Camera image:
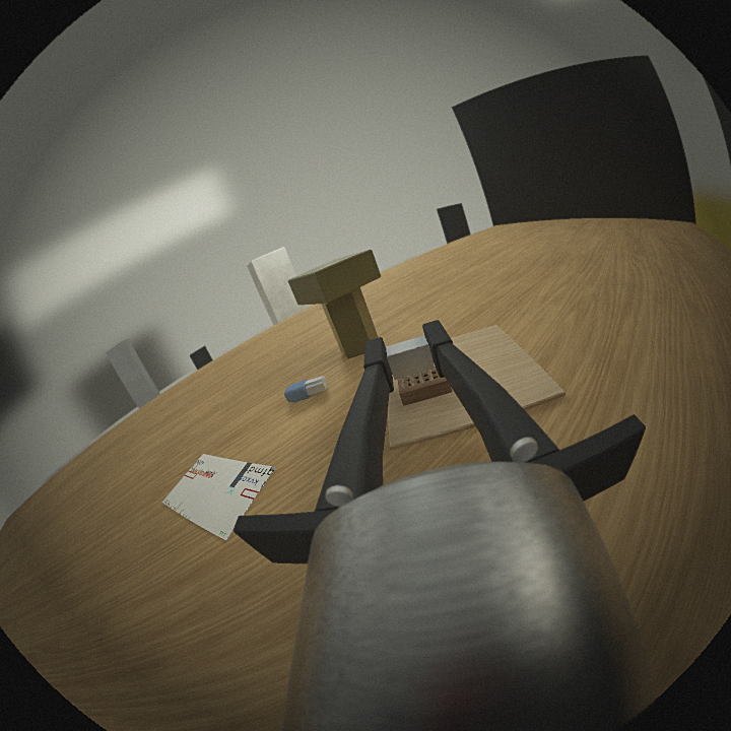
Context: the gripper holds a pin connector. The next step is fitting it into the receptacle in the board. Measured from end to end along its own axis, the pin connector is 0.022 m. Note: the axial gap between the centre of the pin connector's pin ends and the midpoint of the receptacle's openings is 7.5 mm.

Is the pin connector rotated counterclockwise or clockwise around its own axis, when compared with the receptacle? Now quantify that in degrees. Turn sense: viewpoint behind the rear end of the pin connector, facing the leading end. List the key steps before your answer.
Across its leading end, its midline runs from (401, 385) to (431, 376)
Matched to the receptacle, that would run from (401, 385) to (431, 376)
So it's rolled about 0°
Answer: 0 deg
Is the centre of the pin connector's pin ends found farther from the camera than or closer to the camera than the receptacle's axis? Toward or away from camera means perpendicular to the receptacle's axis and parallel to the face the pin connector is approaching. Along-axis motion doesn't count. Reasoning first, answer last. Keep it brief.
Leading end at (416, 381), receptacle at (422, 378)
Gap along the axis ≈ 7.5 mm
Pushed straight in, it lands at (420, 392)
Its miss has a component of 12.6 px closer to the camera
Scale that way ≈ 0.95 px/mm
Offset = 12.6 / 0.95 = 13.3 mm
Answer: Closer
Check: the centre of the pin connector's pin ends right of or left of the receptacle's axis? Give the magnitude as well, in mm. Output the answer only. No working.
3.3 mm left
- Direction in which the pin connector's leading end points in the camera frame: [0.34, 0.83, 0.45]
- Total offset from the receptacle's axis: 13.7 mm
